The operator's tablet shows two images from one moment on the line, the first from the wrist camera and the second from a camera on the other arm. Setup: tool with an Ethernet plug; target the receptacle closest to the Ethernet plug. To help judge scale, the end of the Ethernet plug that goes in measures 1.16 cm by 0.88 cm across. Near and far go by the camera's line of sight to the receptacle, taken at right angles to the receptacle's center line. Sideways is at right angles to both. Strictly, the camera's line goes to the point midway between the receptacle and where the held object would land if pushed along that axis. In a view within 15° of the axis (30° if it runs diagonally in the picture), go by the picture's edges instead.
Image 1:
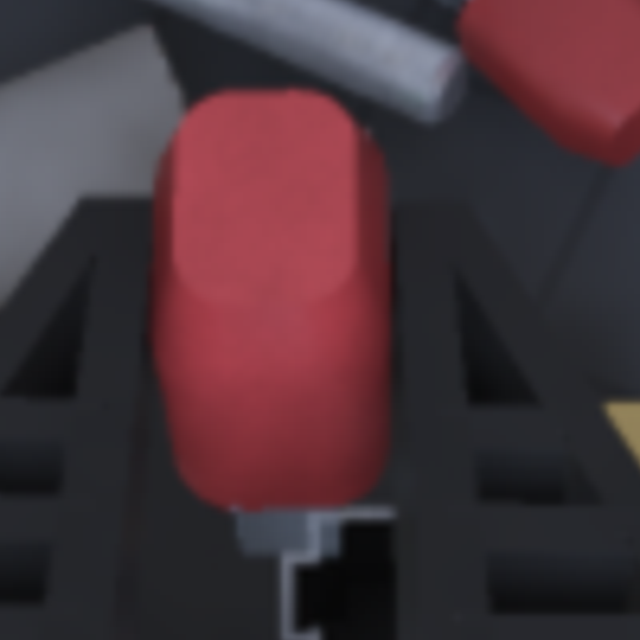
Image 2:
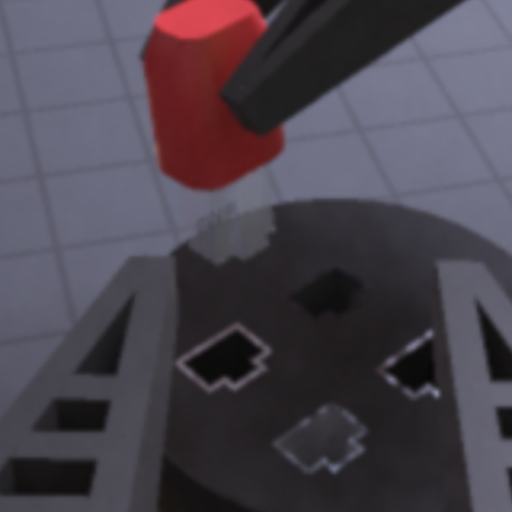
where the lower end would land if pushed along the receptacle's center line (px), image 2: (231,361)
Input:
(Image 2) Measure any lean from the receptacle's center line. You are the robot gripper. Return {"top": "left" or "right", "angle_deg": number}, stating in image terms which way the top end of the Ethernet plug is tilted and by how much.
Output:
{"top": "left", "angle_deg": 6}
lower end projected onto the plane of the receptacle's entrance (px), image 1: (346,599)
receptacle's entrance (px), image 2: (223,357)
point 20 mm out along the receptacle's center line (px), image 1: (328,502)
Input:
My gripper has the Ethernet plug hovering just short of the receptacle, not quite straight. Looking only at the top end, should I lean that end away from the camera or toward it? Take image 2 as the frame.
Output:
Toward the camera.
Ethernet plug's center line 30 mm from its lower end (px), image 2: (211,68)
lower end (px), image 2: (232,239)
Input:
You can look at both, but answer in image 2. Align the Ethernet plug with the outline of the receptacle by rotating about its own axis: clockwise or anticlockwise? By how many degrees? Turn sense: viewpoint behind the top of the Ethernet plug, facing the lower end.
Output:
0 deg
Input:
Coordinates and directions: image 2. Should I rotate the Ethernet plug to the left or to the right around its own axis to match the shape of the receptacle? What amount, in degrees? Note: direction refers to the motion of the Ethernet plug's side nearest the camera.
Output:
0 deg
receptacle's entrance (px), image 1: (365,593)
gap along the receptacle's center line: 26.7 mm
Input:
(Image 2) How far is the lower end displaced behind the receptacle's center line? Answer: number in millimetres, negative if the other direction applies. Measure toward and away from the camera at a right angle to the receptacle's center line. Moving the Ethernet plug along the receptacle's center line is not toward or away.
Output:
-1.0
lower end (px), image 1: (290,474)
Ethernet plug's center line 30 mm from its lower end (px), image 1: (271,268)
